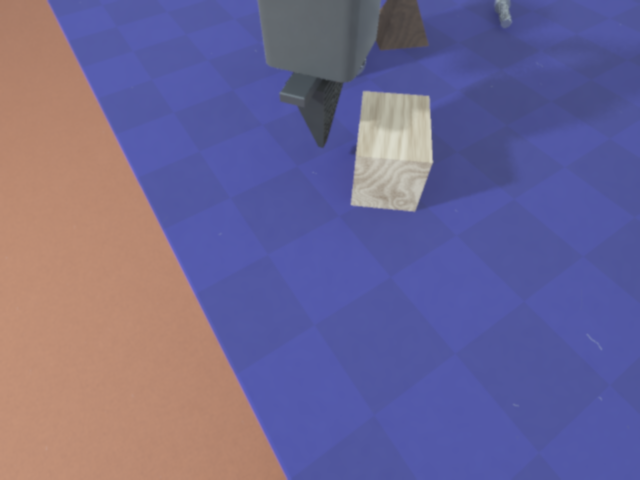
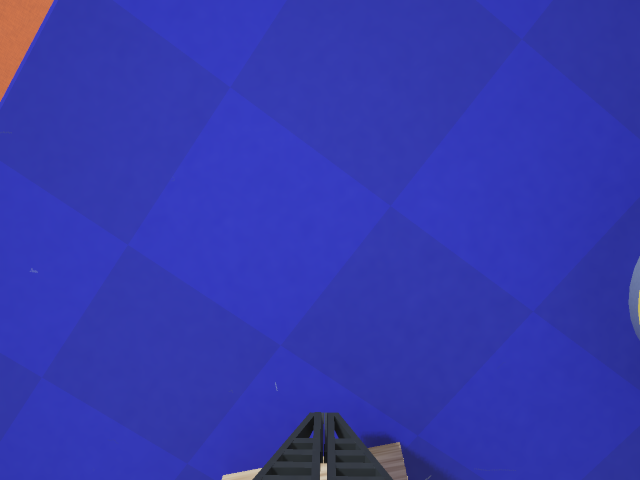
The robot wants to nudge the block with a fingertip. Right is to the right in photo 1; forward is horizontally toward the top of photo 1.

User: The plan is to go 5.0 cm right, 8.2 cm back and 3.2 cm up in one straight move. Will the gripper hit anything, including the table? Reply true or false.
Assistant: true
